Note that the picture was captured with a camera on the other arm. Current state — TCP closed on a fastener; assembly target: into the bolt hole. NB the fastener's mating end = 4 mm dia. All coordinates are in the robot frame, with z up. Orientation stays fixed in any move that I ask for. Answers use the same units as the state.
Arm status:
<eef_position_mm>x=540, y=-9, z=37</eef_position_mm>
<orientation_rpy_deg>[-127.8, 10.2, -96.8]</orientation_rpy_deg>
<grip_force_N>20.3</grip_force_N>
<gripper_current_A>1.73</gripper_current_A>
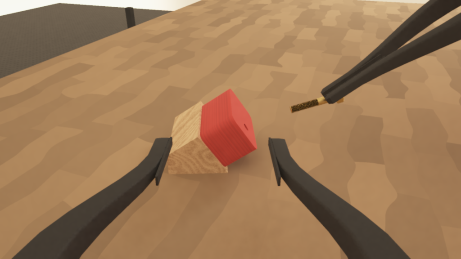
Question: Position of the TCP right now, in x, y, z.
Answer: x=540, y=-9, z=37

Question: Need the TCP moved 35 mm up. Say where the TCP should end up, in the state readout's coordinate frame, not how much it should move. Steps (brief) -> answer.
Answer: Now at x=540, y=-9, z=37
Move by x=0, y=0, z=35
x: 540 + 0 = 540
y: -9 + 0 = -9
z: 37 + 35 = 72
Answer: x=540, y=-9, z=72
